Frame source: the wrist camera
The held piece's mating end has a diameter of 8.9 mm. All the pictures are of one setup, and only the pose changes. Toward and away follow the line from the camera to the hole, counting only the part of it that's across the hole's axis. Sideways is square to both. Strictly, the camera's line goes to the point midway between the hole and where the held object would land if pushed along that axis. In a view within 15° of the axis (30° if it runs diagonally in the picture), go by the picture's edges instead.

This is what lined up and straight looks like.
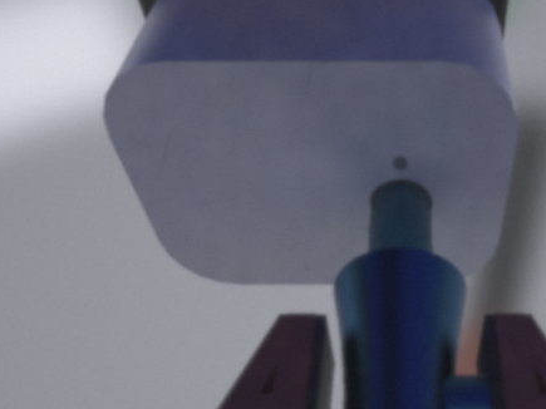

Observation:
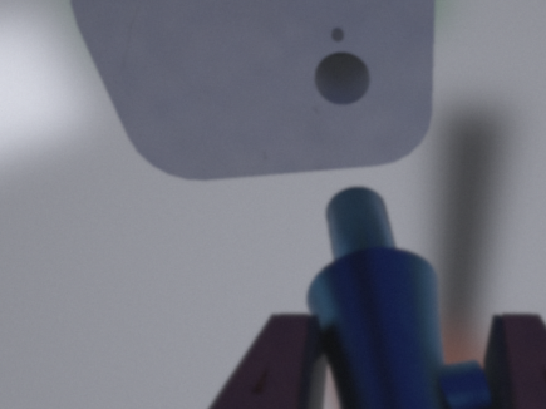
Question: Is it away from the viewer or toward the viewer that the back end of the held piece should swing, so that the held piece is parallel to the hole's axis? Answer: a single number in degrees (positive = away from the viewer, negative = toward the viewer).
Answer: 0
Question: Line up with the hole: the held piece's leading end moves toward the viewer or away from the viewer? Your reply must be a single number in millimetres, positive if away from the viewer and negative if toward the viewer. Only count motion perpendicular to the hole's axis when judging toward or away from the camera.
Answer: -5.1
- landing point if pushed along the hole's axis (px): [345, 107]

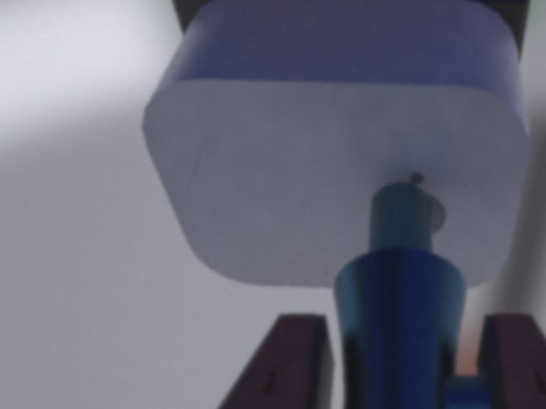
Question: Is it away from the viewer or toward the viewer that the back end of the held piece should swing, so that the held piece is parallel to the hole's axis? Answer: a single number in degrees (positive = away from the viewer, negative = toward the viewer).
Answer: 0
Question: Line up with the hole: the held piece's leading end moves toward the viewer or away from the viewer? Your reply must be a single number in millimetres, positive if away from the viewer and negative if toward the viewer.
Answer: 4.0
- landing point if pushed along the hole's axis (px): [401, 195]

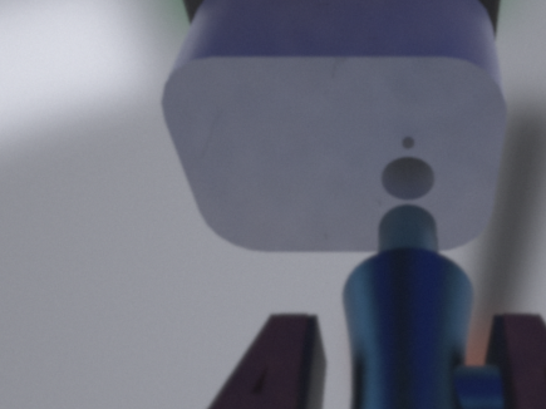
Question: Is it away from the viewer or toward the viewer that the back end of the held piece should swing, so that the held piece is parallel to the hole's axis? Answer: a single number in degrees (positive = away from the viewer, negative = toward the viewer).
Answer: 10
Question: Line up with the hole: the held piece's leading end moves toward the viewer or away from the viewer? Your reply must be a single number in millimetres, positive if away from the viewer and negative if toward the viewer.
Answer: 3.2
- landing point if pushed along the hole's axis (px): [407, 163]

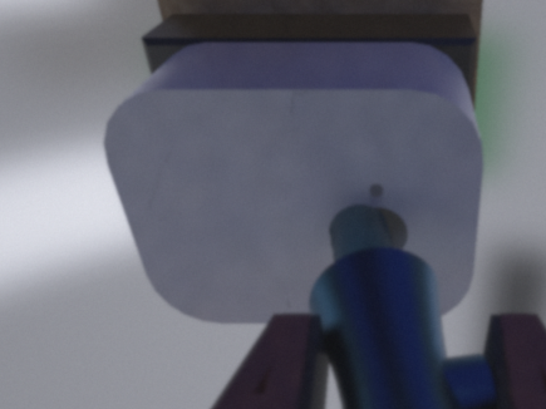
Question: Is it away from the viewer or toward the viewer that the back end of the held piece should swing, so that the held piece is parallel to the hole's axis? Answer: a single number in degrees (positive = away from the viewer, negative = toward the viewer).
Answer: -2
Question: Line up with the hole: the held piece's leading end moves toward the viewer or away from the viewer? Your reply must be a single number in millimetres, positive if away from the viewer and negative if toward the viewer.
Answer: 1.3
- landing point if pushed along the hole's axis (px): [358, 224]

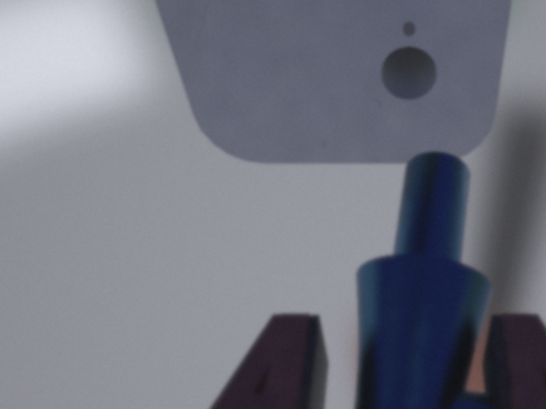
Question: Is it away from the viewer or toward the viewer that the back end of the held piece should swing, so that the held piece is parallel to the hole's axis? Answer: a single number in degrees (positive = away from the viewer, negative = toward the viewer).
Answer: -17
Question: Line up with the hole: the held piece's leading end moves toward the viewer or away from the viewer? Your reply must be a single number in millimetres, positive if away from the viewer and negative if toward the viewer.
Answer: 1.7
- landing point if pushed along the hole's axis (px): [432, 63]

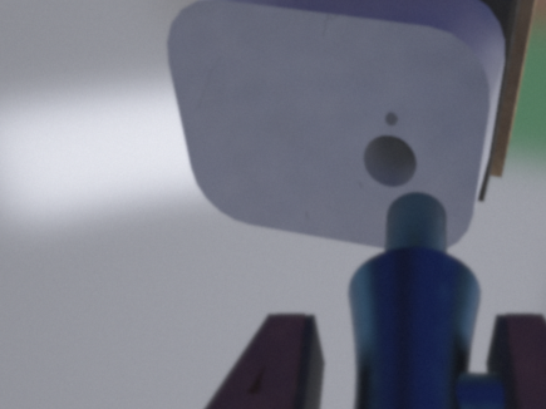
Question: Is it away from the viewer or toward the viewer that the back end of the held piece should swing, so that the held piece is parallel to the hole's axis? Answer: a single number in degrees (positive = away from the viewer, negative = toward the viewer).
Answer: -2
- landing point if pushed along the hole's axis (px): [435, 169]

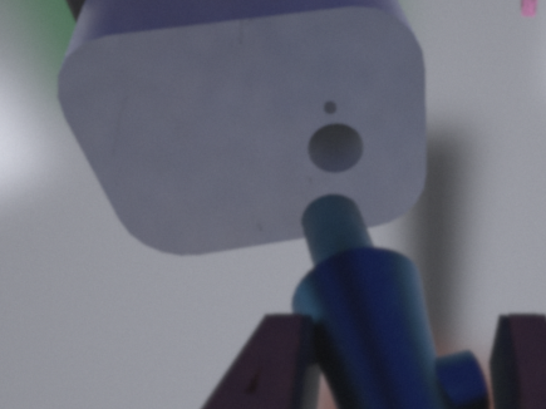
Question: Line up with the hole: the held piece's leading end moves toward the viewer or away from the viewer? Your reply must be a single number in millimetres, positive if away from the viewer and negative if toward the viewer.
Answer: 0.0
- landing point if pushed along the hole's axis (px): [318, 152]
